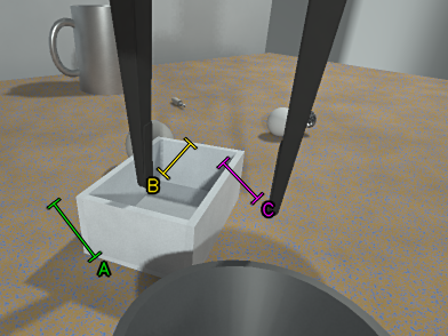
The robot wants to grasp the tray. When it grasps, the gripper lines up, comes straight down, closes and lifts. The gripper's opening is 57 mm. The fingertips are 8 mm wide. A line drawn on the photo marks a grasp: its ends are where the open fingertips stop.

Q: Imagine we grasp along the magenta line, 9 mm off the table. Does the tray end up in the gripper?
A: No.
